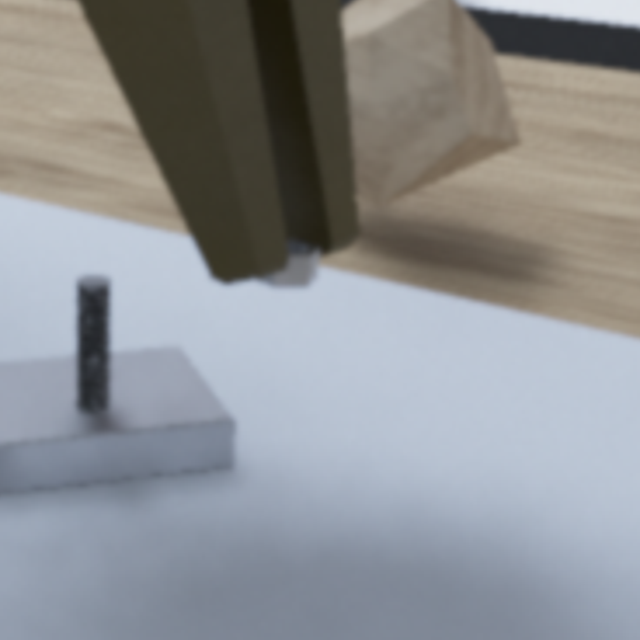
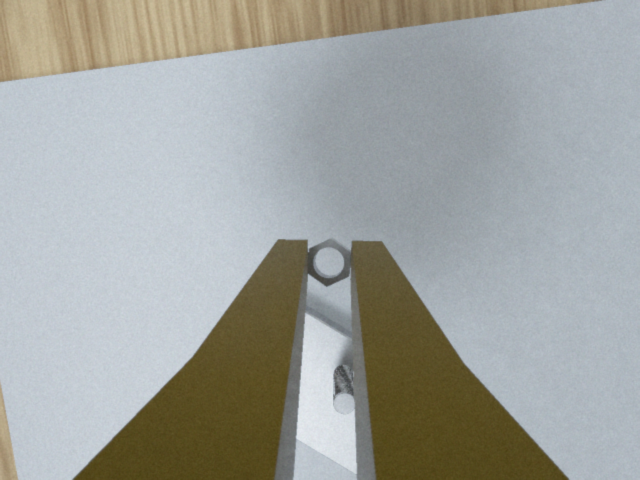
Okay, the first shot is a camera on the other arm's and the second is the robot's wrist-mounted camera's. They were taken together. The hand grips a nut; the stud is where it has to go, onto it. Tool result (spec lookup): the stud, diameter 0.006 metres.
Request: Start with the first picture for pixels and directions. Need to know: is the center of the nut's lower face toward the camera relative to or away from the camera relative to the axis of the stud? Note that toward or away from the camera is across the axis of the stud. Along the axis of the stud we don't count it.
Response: Toward
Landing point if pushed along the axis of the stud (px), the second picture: [330, 256]
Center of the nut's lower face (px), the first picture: [282, 279]
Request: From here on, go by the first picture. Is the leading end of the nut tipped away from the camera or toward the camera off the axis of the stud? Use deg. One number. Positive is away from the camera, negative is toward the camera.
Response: -2
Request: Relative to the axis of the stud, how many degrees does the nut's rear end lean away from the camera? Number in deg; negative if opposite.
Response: 2
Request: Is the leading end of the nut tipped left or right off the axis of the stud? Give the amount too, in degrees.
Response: Left, 4°
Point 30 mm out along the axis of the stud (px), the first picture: [94, 103]
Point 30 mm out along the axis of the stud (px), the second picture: [347, 463]
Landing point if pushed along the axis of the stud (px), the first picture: [281, 330]
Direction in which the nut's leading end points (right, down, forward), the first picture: [-0.09, 0.99, 0.11]
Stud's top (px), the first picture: [93, 279]
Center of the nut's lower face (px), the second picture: [330, 260]
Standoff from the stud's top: 8.1 mm
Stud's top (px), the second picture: [344, 403]
